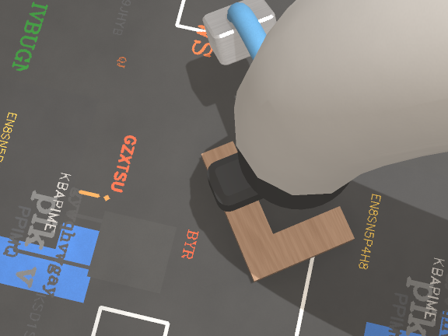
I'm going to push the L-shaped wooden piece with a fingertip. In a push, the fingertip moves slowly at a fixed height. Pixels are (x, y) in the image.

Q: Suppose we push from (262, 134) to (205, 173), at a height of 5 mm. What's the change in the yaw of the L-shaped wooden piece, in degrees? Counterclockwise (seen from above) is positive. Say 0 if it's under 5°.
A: 28
